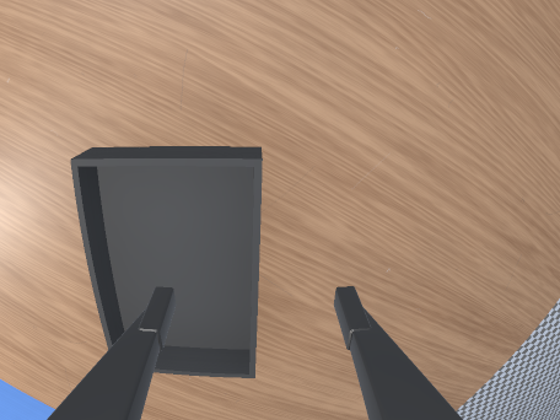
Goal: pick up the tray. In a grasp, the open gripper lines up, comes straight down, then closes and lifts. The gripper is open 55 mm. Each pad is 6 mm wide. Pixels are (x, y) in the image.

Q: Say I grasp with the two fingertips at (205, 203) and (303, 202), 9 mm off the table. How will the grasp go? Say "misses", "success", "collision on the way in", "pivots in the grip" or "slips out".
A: success
